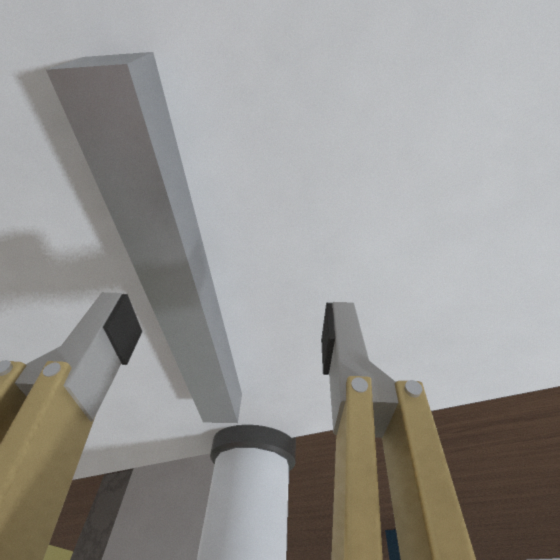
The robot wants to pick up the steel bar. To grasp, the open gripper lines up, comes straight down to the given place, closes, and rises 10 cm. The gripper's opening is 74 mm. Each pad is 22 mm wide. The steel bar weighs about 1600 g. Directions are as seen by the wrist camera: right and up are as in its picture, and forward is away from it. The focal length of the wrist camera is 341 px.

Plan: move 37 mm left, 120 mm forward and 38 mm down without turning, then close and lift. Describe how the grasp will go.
It swings in the fingers, since they grip too far from its center of mass.
